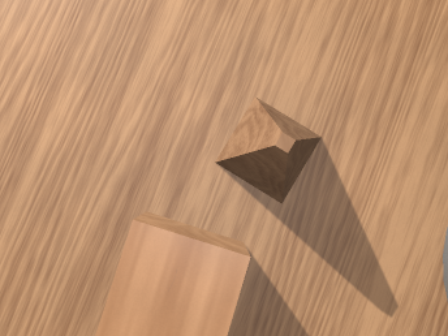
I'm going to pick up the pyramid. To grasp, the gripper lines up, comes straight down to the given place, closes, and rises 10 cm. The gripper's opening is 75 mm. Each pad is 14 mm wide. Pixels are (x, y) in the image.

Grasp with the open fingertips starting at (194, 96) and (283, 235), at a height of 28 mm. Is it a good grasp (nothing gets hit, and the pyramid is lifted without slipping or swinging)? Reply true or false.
false
